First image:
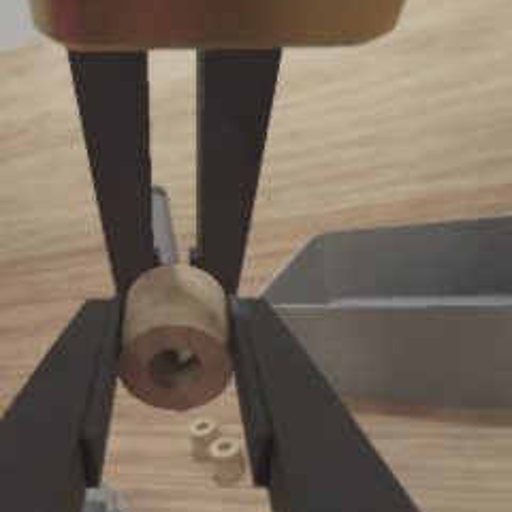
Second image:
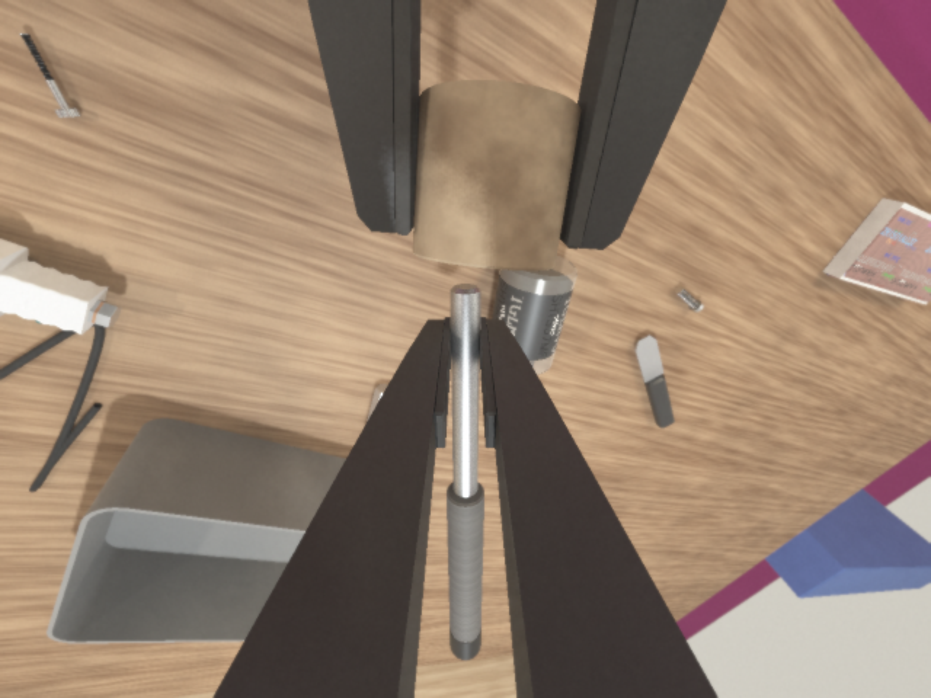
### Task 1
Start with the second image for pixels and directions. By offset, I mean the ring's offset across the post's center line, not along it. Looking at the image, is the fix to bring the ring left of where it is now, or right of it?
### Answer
The fix is to bring it left.
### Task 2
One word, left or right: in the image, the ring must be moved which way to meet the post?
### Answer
left
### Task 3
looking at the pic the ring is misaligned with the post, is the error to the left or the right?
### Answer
to the right
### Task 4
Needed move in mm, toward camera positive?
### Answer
-33 mm
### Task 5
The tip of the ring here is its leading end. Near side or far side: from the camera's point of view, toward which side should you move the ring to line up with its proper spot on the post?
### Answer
Far side
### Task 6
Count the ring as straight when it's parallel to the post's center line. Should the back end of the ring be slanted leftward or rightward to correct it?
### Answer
It should be slanted leftward.
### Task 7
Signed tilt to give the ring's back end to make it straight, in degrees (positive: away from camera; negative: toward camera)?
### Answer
-4°
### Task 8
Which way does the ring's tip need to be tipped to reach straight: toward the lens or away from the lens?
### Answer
Away from the lens, by 4°.
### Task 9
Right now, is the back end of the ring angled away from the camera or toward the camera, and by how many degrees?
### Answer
Away from the camera, 4 degrees
